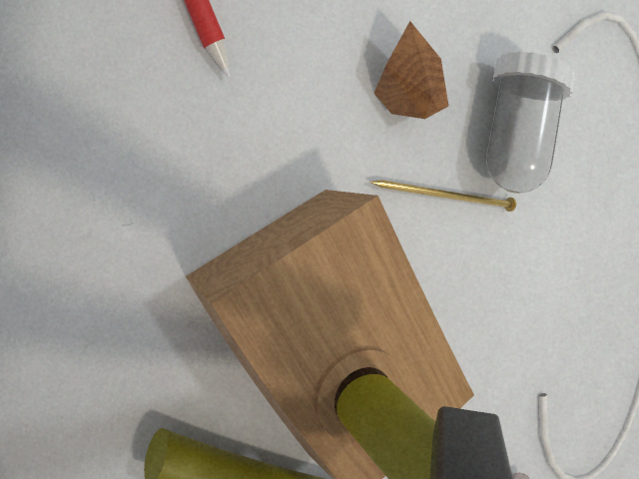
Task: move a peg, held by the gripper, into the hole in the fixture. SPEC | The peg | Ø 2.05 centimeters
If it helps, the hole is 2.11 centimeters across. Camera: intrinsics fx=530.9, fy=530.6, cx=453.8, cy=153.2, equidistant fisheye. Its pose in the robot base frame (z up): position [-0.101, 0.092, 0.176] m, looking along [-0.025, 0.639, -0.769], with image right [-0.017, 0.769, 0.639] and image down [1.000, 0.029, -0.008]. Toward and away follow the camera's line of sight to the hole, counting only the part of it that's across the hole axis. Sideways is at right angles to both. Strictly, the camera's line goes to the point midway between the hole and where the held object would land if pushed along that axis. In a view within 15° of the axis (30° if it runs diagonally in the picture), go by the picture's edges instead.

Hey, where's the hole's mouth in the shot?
(363, 398)

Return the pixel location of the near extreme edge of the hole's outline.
(341, 382)

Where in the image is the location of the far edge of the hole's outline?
(384, 412)

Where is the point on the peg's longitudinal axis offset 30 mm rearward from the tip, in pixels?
(417, 455)

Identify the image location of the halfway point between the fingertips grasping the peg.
(454, 475)

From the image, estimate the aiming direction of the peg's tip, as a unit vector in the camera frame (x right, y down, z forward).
[-0.56, -0.11, 0.82]

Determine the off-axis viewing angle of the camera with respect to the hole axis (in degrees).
38°

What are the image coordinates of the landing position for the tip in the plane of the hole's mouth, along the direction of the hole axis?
(361, 398)

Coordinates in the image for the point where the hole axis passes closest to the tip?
(370, 402)

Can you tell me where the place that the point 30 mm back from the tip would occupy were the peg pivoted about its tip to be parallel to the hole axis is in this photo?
(425, 441)

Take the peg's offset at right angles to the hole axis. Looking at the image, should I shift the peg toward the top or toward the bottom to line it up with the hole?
Shift it toward the top of the image.

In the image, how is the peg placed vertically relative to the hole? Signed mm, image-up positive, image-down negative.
-0.6 mm

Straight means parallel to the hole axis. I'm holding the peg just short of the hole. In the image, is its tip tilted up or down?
Up

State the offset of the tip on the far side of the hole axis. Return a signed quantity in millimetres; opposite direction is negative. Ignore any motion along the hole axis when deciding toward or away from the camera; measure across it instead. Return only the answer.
-0.9

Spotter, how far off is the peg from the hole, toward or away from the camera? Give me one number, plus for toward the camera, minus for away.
+0.9 mm

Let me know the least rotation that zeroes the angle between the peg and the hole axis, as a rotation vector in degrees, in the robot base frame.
[-5, -7, 0]

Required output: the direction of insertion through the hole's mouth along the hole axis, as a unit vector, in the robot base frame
[0.00, 0.00, -1.00]

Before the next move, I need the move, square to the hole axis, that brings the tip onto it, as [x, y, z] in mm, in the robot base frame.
[0.1, 1.0, 0.0]
